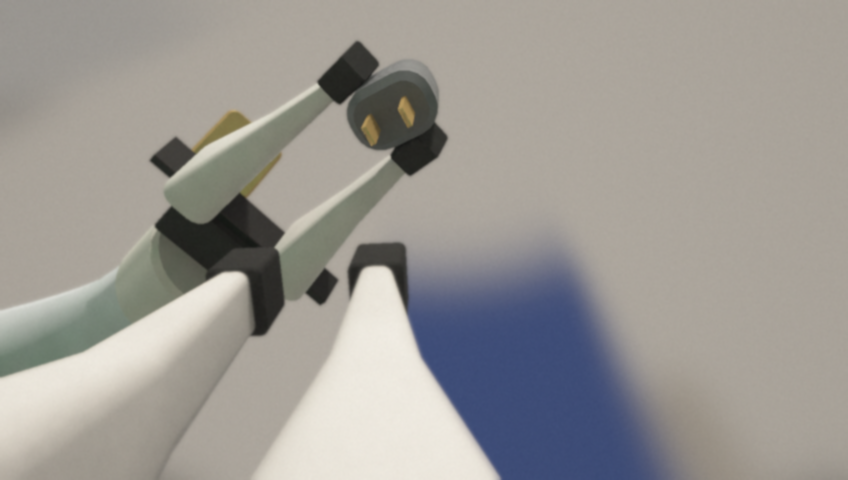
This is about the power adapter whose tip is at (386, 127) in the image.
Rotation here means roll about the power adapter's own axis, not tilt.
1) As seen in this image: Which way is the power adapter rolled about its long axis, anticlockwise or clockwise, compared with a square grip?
Clockwise
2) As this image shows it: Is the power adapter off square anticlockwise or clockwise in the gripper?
Clockwise
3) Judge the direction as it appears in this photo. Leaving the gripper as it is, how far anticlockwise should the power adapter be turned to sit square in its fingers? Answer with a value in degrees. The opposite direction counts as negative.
15
